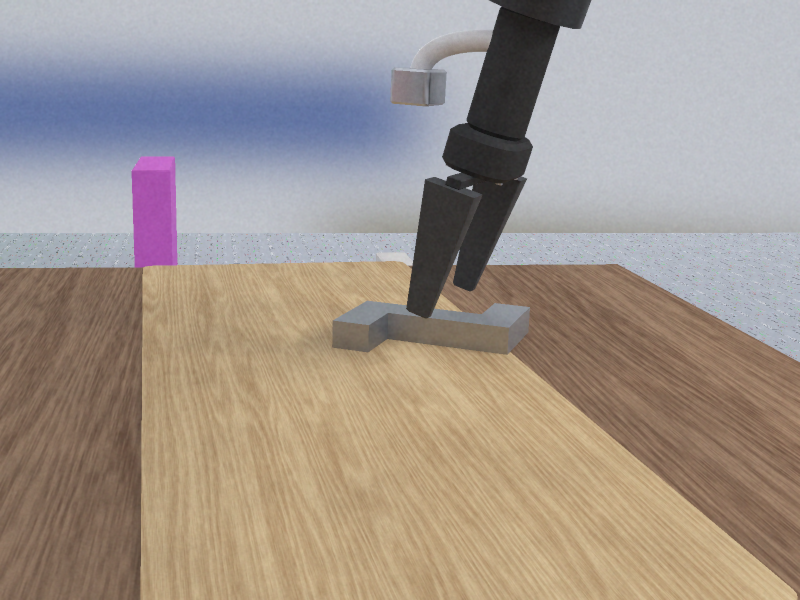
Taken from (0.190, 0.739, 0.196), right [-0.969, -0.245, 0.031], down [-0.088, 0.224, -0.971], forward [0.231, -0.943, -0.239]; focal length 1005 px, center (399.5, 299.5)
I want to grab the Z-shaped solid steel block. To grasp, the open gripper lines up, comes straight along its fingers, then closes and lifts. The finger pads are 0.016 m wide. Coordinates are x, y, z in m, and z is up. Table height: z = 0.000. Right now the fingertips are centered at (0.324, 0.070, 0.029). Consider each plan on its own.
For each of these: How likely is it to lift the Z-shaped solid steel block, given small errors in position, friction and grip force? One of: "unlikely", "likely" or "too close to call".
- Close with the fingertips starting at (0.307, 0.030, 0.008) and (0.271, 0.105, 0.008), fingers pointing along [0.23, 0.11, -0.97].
likely
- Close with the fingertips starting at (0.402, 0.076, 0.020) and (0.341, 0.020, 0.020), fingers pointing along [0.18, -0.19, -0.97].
unlikely
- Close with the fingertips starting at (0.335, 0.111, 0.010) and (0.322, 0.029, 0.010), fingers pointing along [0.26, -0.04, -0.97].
likely
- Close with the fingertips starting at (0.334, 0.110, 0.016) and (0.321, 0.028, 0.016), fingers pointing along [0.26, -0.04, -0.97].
likely
